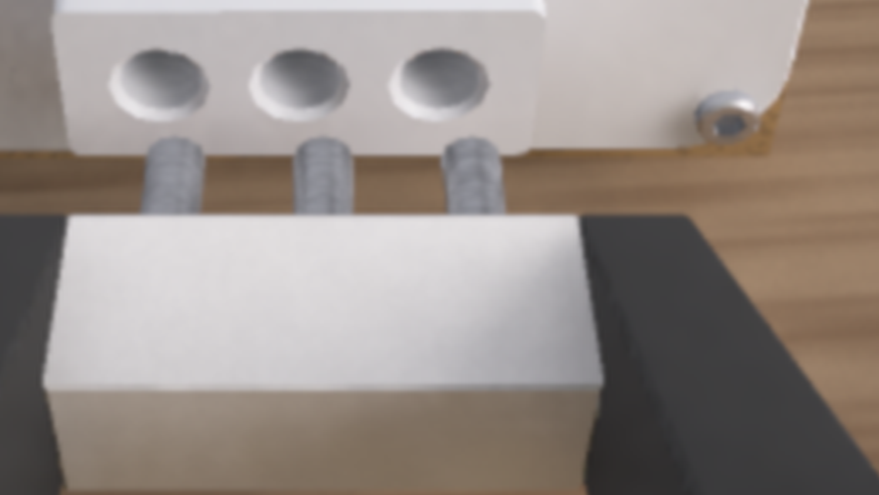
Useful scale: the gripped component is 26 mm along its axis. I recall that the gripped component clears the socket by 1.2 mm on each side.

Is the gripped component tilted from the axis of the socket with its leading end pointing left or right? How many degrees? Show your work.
Leading end at (323, 156)
20 mm back along its center line: (323, 368)
If it were straight, that would be at (324, 361)
The difference has a component of 0.9 px left
At about 14.02 px/mm, that's 0.9 / 14.02 = 0.1 mm
Its rear end leans asin(0.1 / 20) = 0° that way
Answer: 0°
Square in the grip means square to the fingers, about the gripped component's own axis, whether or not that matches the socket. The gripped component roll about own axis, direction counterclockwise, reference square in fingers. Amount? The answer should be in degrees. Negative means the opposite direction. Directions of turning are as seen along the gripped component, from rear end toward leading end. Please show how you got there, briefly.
Across its leading end, its midline runs from (149, 156) to (496, 156)
Square in the fingers, that would run from (149, 156) to (496, 156)
So it's rolled about 0°
Answer: 0
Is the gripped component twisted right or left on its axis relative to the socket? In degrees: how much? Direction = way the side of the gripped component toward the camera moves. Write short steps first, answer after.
Across its leading end, its midline runs from (149, 156) to (496, 156)
Matched to the socket, that would run from (149, 156) to (496, 156)
So it's rolled about 0°
Answer: 0°
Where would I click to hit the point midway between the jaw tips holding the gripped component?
(323, 326)
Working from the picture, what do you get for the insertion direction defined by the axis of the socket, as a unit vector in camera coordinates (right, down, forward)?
[0.00, -0.61, 0.79]
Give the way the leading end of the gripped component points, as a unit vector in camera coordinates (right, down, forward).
[0.00, -0.65, 0.76]
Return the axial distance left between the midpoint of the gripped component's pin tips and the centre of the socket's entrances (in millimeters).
8.2 mm
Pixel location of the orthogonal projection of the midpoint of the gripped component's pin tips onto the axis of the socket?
(298, 155)
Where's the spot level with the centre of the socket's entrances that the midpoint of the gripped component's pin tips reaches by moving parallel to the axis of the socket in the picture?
(322, 86)
